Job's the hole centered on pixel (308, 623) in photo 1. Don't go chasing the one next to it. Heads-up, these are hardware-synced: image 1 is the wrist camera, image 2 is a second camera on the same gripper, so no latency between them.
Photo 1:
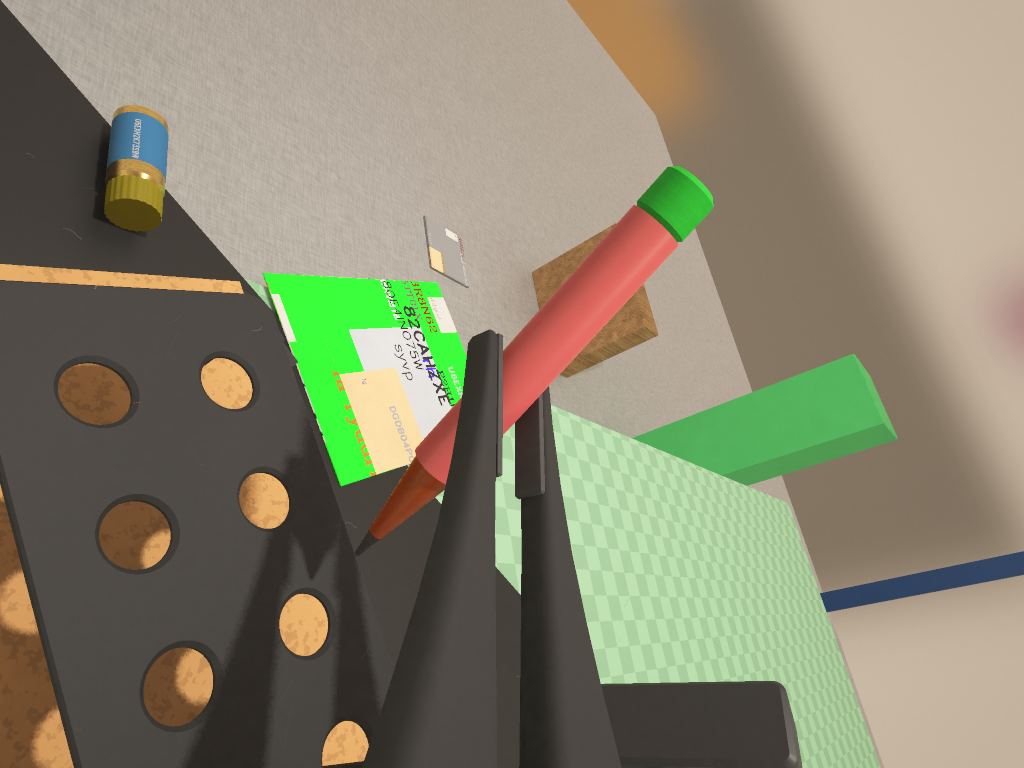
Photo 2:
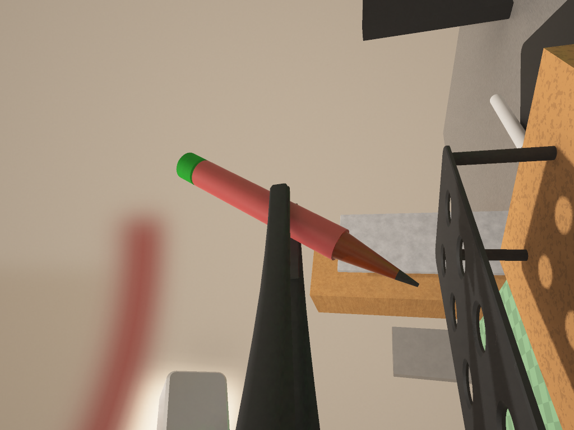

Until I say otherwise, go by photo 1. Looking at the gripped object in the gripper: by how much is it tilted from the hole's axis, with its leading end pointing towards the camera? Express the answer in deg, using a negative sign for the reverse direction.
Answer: 13
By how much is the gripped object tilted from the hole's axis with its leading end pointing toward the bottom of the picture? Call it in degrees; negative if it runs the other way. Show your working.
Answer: Leading end at [356, 554]
50 mm back along its center line: [525, 368]
If it were straight, that would be at [565, 477]
The difference has a component of 125.3 px toward the top of the picture
At about 5.84 px/mm, that's 125.3 / 5.84 = 21.5 mm
Its back end leans asin(21.5 / 50) = 25° that way, so its leading end points toward the bottom of the picture
Final answer: 25
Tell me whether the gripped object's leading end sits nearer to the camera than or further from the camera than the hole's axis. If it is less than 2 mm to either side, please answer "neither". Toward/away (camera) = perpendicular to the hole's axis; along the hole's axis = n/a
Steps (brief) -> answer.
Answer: Photo 1: leading end at [356, 554], hole at [308, 623]
Photo 2: leading end at [418, 285], hole at [478, 328]
Let g be the gap along the axis, d the offset away from photo 1's camera, and s the offset downward in photo 1
s ≈ -9.6 mm
In photo 1 it looks 11.2 mm out along the axis: 0.6 g + 0.8 d + 0.05 s = 11.2
In photo 2 it looks 13.7 mm out along the axis: 0.98 g - 0.17 d - 0.11 s = 13.7
Solving: g = 13.7 mm, d = 4.4 mm
Final answer: Further
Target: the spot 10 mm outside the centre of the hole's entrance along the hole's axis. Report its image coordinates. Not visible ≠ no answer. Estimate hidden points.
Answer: [340, 613]
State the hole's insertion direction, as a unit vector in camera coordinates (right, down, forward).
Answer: [-0.78, 0.38, 0.51]
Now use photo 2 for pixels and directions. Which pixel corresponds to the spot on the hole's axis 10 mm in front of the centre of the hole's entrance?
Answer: [435, 325]
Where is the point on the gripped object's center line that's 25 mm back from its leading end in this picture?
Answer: [339, 244]
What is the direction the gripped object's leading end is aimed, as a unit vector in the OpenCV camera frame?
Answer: [0.81, 0.42, -0.42]
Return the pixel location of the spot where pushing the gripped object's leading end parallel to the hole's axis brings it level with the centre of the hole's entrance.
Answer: [473, 287]
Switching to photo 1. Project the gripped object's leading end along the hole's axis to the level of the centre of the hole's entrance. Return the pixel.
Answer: [313, 570]
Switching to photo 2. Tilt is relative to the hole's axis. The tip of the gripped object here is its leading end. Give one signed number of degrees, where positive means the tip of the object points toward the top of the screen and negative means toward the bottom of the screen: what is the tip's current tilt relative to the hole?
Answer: -28
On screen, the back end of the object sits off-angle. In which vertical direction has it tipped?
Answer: Up
